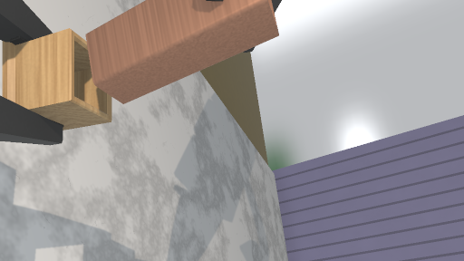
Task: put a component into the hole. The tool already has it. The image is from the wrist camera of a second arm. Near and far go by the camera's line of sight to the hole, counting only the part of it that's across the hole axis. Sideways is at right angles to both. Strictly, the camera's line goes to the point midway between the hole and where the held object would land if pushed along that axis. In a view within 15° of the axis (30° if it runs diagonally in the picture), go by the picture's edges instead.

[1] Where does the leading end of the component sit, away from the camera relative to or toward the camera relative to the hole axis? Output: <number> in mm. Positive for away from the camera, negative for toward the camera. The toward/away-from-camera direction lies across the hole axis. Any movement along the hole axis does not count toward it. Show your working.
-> Tip at (106, 70), hole at (93, 78)
Gap along the axis ≈ 7.2 mm
Pushed straight in, it lands at (85, 75)
Its miss has a component of 6.7 px toward the camera
Scale that way ≈ 1.92 px/mm
Offset = 6.7 / 1.92 = 3.5 mm
Final answer: -3.5
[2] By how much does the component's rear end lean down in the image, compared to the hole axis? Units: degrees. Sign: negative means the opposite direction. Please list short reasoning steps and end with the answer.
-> Tip at (106, 70)
30 mm back along its center line: (203, 22)
If it were straight, that would be at (206, 46)
The difference has a component of 24.7 px up in the image
At about 4.58 px/mm, that's 24.7 / 4.58 = 5.4 mm
Its rear end leans asin(5.4 / 30) = 10° that way, so its tip points down in the image
Final answer: -10
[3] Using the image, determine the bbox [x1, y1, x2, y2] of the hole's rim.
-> [75, 39, 108, 113]
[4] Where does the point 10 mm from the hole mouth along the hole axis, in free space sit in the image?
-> (121, 71)
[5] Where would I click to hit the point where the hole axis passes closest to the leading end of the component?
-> (113, 73)
